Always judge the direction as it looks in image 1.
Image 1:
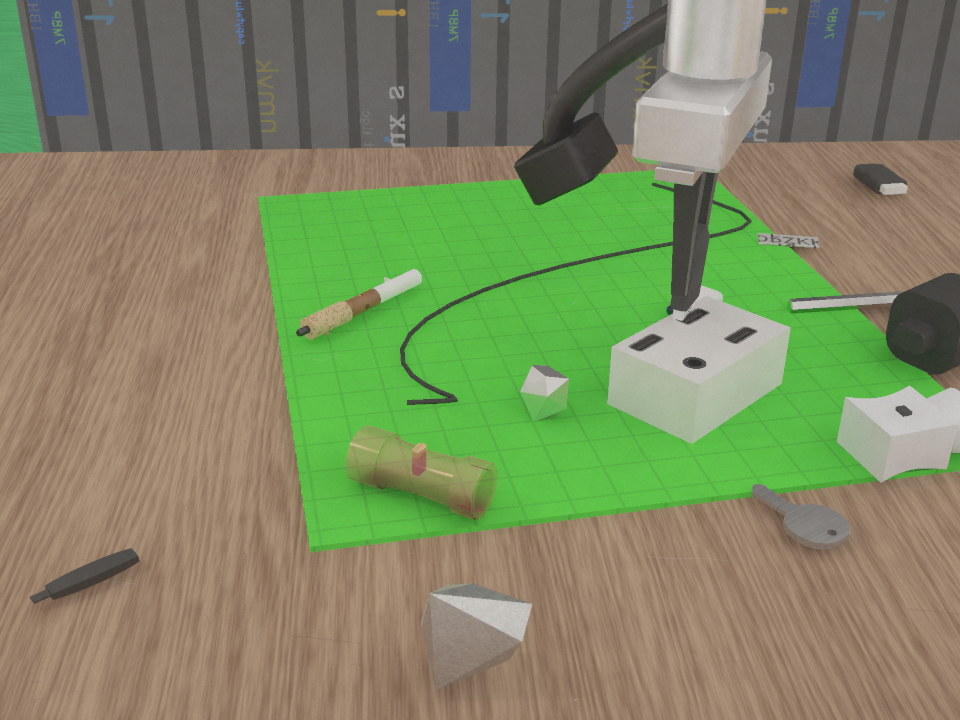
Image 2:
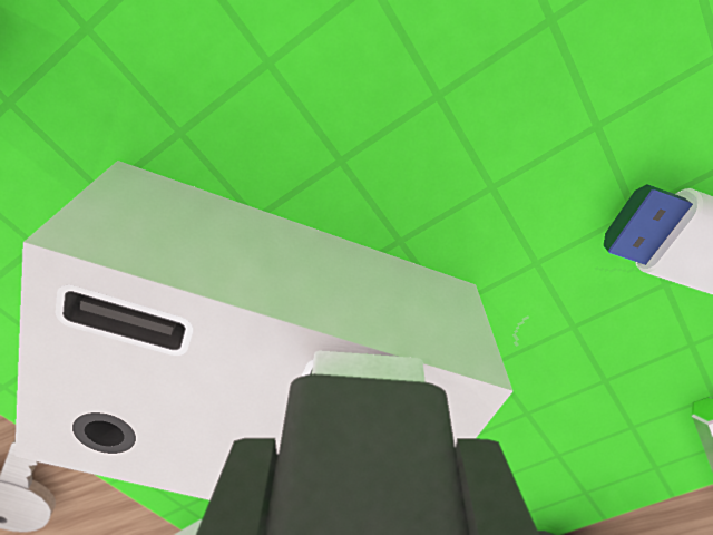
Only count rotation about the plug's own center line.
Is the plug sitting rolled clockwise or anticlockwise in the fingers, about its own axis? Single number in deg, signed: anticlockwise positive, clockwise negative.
-5
